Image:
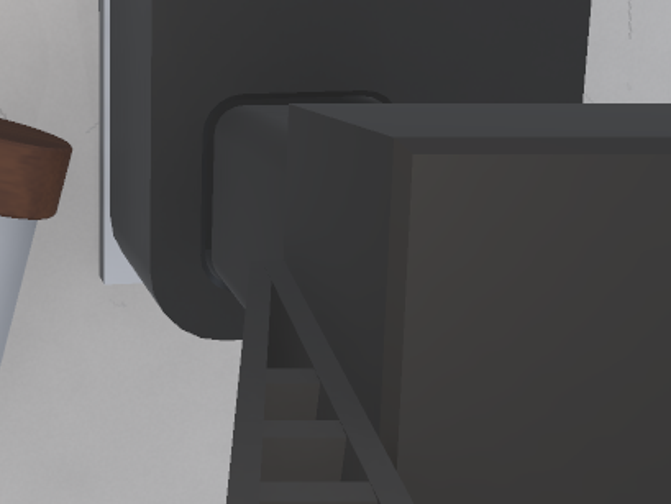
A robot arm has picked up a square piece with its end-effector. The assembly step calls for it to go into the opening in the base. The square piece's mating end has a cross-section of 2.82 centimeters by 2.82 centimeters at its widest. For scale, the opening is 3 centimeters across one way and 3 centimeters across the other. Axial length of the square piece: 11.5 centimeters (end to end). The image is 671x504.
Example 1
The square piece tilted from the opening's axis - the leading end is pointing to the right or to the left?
right

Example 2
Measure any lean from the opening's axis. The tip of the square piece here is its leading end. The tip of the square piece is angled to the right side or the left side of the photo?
It is angled to the right side.

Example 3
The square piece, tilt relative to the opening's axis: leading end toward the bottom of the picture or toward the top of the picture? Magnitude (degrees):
down, 4°

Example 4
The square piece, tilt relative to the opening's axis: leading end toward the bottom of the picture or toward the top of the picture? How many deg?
down, 4°

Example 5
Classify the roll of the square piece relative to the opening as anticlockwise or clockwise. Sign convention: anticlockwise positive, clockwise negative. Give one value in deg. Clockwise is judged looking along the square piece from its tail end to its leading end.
-1

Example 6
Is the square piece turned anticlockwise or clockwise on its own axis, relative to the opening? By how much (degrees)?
clockwise, 1°
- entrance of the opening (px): (300, 192)
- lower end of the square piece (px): (302, 195)
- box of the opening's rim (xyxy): [206, 95, 397, 287]
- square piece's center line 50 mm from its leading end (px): (395, 253)
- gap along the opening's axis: 2 mm
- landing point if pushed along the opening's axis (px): (298, 192)
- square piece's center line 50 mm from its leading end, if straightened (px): (431, 280)
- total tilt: 7°
